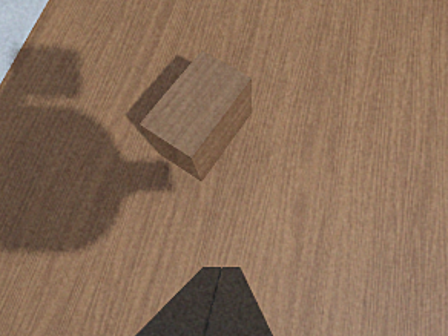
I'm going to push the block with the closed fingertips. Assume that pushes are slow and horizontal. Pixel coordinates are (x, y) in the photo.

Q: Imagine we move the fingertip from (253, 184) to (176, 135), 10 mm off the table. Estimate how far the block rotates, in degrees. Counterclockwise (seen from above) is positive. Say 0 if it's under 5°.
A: -46
